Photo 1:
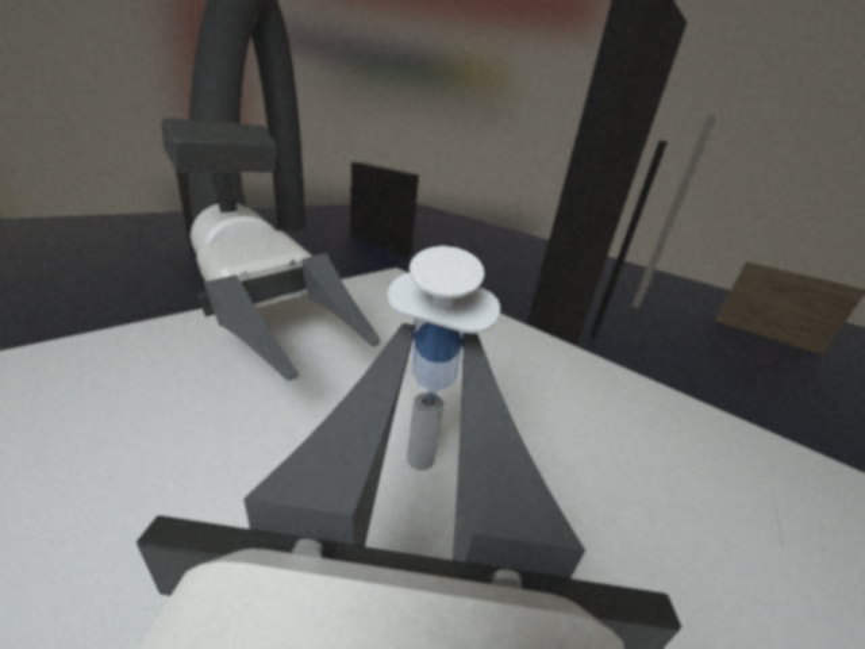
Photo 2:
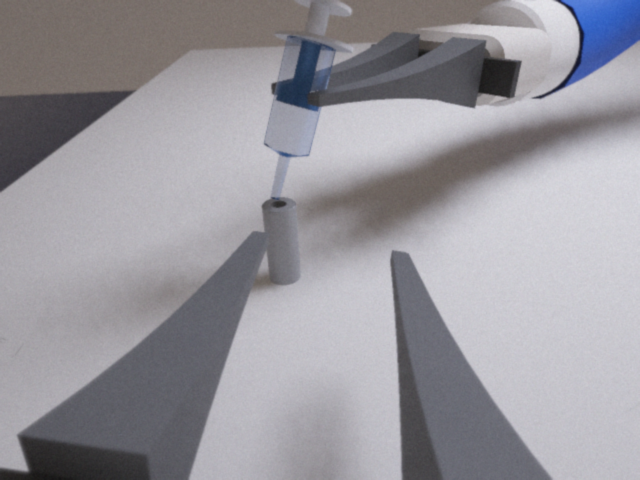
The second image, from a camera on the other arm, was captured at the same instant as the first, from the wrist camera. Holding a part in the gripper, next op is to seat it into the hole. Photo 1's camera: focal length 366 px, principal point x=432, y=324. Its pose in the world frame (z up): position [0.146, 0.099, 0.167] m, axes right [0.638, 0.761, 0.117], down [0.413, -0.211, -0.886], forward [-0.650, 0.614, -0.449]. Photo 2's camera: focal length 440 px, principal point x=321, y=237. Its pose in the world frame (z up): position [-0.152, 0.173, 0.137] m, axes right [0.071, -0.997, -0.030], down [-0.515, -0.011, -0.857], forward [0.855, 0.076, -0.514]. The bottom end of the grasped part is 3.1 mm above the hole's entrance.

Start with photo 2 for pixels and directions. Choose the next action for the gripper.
Swing the part's back end 18° left and 12° to the near side, pivoting on its tip. Shift the part 2 mm right. Then slide it straight in.

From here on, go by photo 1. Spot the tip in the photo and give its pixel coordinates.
x=431, y=396

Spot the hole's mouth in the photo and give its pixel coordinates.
x=428, y=401

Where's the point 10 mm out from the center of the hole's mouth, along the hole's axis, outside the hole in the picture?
x=430, y=386

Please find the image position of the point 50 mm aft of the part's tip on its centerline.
x=439, y=335

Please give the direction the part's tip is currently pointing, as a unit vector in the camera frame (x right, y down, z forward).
[-0.06, 0.67, 0.74]

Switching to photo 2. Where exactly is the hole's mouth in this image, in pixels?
x=278, y=204

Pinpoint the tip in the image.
x=274, y=198

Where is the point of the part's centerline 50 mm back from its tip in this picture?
x=300, y=91

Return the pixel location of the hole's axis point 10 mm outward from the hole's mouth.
x=277, y=185

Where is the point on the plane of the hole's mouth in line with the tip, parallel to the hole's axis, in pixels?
x=275, y=204

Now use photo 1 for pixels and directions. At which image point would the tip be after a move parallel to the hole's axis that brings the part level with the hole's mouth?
x=431, y=400

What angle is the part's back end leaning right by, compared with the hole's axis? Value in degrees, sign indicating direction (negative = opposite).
-1
